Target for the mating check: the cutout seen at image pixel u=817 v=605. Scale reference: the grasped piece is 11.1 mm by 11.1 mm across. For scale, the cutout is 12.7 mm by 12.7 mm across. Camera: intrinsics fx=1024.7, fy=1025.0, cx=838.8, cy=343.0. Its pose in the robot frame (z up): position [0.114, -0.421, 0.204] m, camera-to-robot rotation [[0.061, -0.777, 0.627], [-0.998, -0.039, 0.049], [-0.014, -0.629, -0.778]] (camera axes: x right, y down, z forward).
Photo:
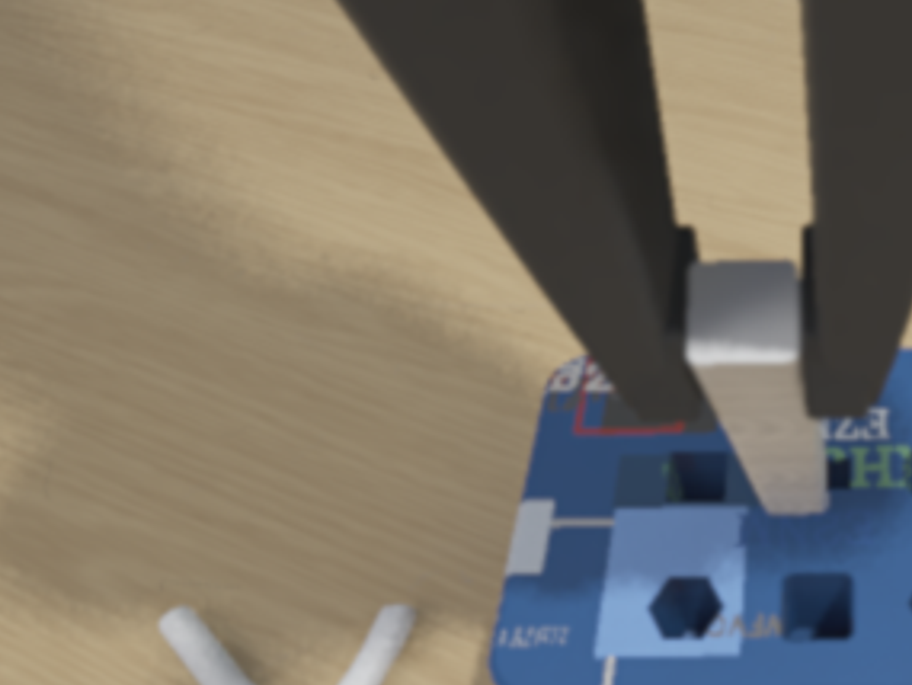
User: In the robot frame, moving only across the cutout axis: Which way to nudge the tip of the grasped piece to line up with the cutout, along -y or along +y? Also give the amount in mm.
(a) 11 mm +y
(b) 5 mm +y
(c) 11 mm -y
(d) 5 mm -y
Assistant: d
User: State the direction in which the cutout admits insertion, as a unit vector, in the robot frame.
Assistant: [0.00, 0.00, -1.00]
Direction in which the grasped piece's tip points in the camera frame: [0.02, 0.33, 0.95]
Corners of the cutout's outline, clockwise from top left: (781, 572), (852, 571), (854, 639), (780, 640)
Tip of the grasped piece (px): (796, 483)
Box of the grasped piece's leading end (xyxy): [765, 452, 826, 513]
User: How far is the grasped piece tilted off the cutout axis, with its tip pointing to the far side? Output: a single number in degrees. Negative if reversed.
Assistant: 20
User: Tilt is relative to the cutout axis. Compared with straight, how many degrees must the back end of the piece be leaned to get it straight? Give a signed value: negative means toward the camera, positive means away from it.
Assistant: +20°
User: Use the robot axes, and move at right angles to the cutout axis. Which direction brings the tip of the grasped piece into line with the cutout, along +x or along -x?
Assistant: -x
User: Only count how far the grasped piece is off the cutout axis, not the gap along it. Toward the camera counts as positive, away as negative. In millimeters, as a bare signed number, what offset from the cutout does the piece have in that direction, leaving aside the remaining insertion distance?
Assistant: -22
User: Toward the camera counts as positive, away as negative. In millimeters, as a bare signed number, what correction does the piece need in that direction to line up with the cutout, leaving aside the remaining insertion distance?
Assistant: 22
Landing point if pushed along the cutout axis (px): (797, 498)
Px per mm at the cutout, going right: 5.7
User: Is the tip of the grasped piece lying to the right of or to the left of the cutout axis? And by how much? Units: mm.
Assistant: Left, 2 mm
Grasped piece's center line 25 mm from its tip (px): (786, 452)
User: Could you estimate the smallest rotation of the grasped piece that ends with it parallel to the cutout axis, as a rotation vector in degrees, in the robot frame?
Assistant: [-1, 20, 0]
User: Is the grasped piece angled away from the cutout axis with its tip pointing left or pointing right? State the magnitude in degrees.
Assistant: Right, 2°
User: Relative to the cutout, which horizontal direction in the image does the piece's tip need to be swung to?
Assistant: Left
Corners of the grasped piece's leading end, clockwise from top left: (766, 454), (825, 452), (826, 512), (765, 513)
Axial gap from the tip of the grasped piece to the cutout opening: 6 mm
